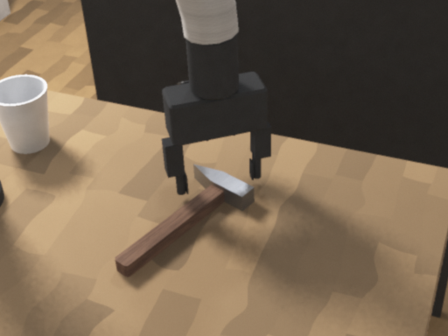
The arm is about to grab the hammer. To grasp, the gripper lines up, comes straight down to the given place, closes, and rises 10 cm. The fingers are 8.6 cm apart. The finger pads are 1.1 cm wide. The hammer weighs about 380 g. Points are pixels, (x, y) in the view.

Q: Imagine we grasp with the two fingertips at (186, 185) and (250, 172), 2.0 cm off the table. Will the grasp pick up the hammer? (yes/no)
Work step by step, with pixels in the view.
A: Way in: clear.
The fingers overlap it by 0.4 cm from their tips.
Width at the pads: 3.1 cm
Once gripped, the pads press on it about 10° from head-on.
Weight: about 380 g
Center of mass: (220, 191), 1.7 cm horizontally from the middle of where it's gripped
The pads can hold that.
Answer: yes
